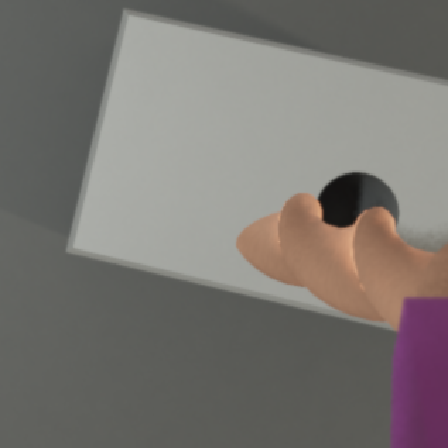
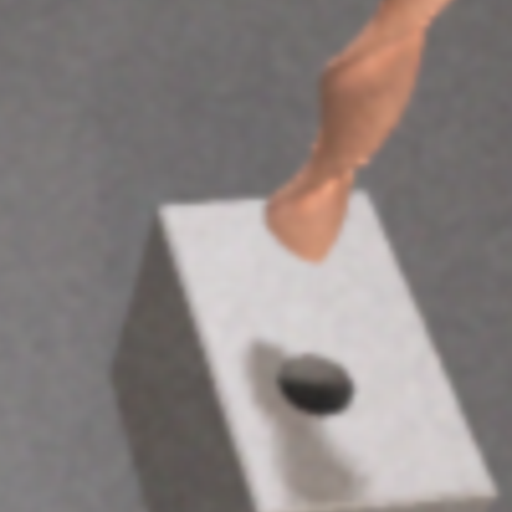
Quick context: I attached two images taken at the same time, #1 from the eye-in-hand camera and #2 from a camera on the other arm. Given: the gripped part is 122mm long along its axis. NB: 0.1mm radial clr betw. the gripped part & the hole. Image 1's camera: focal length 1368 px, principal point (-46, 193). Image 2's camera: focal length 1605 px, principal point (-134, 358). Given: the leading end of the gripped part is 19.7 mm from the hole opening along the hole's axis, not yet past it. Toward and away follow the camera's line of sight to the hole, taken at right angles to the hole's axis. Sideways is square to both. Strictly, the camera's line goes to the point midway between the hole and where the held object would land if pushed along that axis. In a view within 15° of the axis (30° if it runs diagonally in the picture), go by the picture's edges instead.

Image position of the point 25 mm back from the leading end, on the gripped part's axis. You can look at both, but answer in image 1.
(332, 250)
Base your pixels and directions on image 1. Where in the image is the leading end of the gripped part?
(278, 232)
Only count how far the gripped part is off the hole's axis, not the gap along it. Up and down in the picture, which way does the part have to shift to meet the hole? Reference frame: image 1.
Up
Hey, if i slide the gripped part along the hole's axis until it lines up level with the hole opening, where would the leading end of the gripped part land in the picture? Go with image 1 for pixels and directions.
(258, 227)
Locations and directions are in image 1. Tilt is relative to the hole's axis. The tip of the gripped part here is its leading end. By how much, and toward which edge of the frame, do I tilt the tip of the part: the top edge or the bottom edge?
2° toward the bottom edge
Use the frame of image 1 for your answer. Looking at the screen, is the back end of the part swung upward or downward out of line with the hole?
downward
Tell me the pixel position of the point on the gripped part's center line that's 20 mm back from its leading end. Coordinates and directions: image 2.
(334, 150)
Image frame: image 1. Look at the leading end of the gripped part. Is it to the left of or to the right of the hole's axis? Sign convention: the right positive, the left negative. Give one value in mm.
-13.5
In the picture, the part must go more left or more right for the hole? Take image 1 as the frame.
More right
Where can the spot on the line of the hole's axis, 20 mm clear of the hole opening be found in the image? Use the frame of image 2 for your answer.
(355, 300)
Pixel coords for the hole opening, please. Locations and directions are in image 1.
(356, 213)
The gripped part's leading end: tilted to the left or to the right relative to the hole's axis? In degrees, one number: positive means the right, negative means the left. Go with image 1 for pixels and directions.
-6
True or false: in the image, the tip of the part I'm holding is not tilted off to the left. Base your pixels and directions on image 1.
False
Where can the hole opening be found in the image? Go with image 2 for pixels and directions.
(316, 384)
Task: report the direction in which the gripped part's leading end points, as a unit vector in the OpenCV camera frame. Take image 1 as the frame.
[0.00, -0.05, 1.00]
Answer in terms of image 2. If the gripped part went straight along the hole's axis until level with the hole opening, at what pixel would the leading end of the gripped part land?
(259, 321)
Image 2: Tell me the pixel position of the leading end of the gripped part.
(293, 236)
